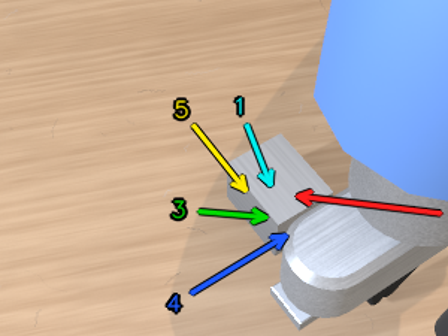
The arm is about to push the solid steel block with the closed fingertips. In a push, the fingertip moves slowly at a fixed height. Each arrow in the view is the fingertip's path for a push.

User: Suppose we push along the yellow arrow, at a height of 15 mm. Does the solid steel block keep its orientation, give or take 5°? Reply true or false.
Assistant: false
